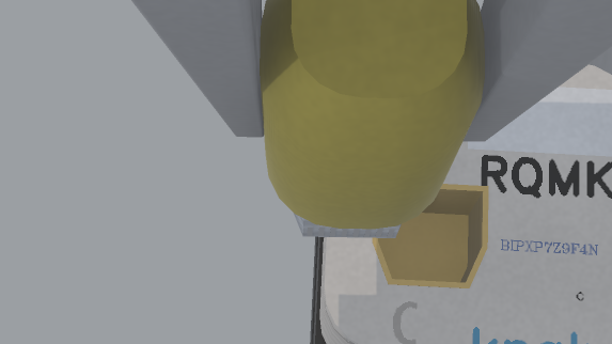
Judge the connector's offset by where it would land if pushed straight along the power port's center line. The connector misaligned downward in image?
Yes
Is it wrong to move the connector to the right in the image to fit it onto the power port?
No
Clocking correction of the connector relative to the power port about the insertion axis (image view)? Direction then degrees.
CW 2 deg
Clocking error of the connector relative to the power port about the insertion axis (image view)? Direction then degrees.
CCW 2 deg
